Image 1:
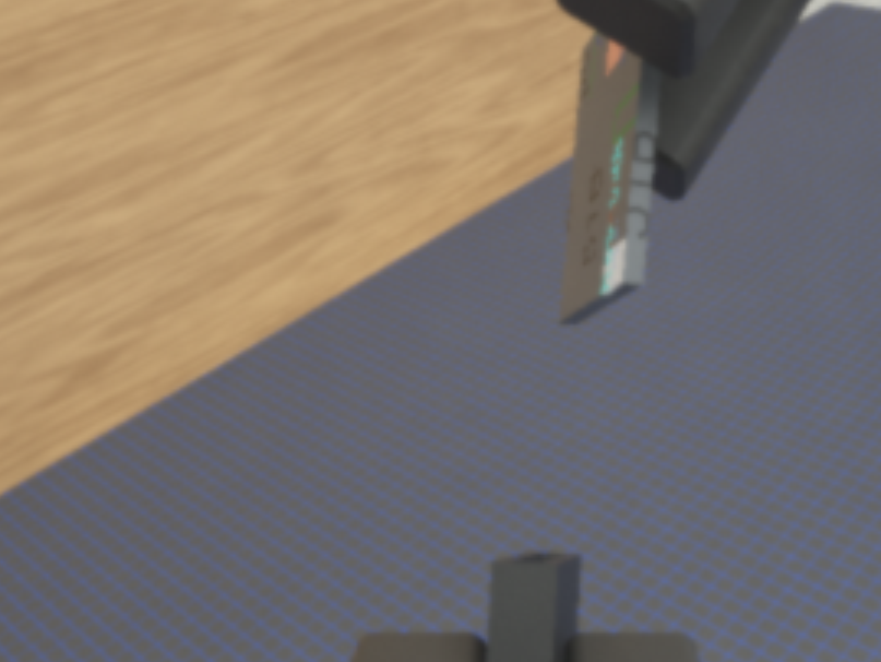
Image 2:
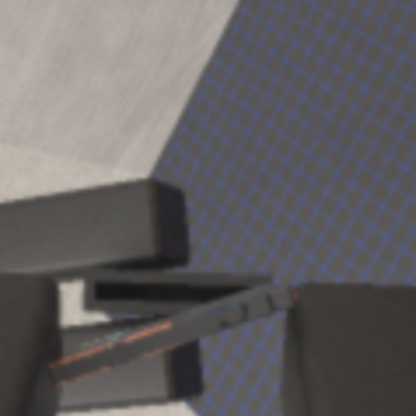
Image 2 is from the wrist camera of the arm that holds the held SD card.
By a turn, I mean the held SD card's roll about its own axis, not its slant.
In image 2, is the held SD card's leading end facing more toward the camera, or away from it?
away

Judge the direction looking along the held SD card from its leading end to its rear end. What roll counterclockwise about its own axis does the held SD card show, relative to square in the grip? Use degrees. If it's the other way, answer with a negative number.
-20
